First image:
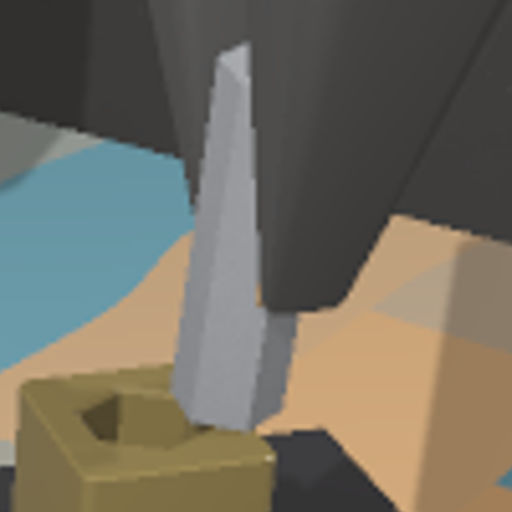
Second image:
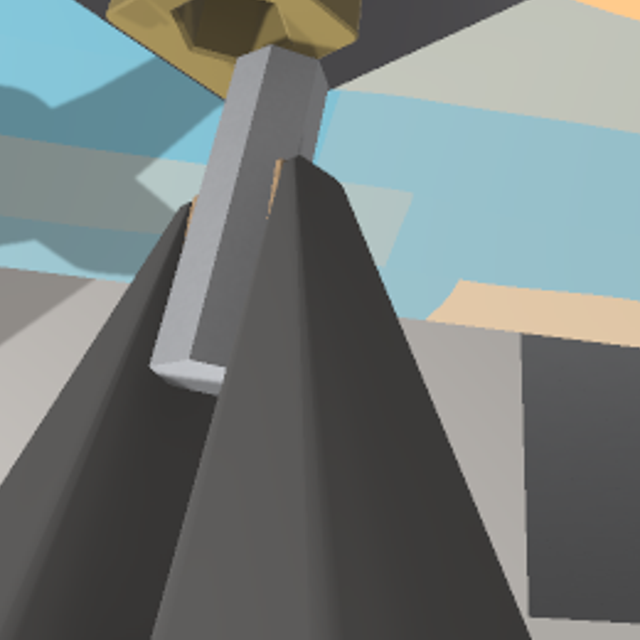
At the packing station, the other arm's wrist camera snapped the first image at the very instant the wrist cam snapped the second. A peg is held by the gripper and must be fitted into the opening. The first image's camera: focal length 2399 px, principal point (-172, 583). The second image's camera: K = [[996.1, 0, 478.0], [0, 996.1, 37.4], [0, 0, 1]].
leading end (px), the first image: (226, 400)
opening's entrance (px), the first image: (144, 416)
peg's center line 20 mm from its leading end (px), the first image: (251, 243)
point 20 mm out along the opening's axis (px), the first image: (157, 250)
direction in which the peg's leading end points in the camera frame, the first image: [-0.03, 0.79, 0.61]
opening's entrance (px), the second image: (233, 28)
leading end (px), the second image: (283, 72)
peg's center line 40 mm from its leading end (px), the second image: (208, 374)
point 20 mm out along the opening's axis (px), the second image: (205, 160)
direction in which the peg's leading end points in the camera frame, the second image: [0.09, -0.80, 0.59]
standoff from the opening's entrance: 1 mm
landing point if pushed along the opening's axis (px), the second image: (284, 67)
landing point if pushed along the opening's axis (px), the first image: (225, 407)
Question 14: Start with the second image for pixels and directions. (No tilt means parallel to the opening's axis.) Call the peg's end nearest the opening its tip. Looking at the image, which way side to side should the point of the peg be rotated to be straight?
Left
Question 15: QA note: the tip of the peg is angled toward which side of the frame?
Right
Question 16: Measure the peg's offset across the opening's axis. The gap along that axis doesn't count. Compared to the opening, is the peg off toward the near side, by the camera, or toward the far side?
Toward the far side, 6 mm.
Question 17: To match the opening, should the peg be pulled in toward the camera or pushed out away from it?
Pulled in
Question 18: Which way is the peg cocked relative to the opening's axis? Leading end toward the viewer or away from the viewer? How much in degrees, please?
toward, 5.4 deg
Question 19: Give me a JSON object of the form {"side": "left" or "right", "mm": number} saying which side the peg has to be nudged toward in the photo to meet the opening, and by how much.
{"side": "left", "mm": 7}
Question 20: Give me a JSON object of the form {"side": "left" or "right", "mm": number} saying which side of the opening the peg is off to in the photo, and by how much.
{"side": "right", "mm": 7}
